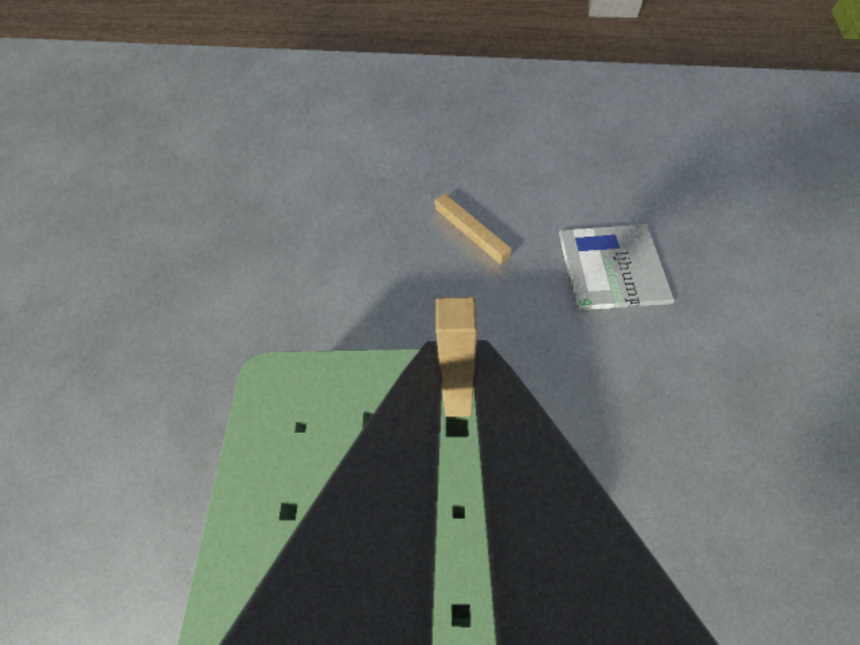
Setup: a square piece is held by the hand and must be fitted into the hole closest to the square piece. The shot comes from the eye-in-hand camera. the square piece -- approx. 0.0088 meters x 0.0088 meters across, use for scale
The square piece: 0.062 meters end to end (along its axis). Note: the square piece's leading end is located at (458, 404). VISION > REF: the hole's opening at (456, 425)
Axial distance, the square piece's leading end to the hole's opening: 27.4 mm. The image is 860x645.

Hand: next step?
Move the square piece 0.7 mm to the left. Then slide it straight in.
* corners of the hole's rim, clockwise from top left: (445, 414), (468, 414), (468, 437), (445, 437)
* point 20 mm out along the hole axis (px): (456, 410)
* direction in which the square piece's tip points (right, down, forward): [0.06, 0.48, 0.88]
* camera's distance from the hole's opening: 18.1 cm
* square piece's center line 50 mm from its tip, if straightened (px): (456, 338)
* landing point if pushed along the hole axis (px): (458, 426)
